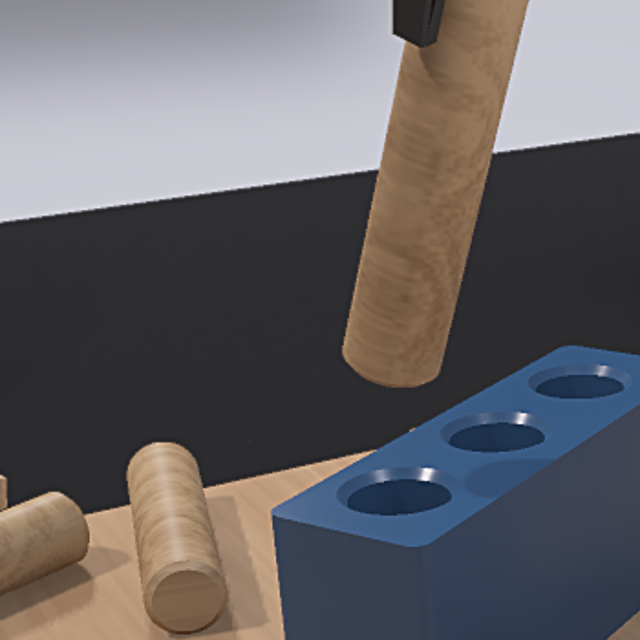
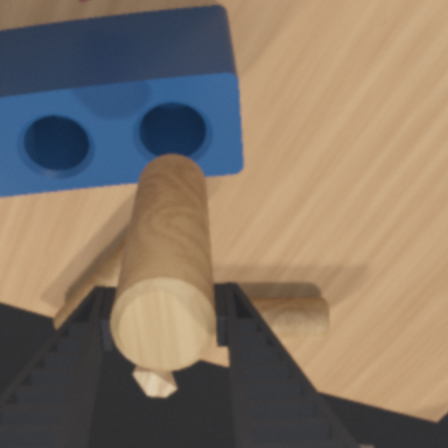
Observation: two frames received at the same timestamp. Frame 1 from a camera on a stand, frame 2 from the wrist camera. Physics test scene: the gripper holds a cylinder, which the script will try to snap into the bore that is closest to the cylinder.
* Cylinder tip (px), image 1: (389, 366)
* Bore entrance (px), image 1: (398, 490)
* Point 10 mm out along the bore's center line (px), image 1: (395, 446)
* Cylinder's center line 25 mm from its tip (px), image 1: (414, 257)
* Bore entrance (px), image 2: (172, 134)
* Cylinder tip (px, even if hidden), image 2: (172, 185)
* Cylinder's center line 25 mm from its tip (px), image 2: (170, 215)
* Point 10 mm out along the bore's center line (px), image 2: (172, 152)
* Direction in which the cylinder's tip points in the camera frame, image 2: [-0.02, -0.44, 0.90]
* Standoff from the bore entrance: 27.2 mm
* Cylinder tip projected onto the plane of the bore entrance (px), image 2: (172, 135)
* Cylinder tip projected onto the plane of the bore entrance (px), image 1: (399, 490)
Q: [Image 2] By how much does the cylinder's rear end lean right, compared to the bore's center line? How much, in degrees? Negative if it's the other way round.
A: -1
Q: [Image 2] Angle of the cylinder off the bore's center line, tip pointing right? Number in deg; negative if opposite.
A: 1
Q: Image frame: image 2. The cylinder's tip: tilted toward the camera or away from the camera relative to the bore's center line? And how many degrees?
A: 19 degrees away
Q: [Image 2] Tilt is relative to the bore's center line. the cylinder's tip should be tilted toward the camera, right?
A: yes
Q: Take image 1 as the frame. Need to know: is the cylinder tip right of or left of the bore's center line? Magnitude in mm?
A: 0.1 mm right
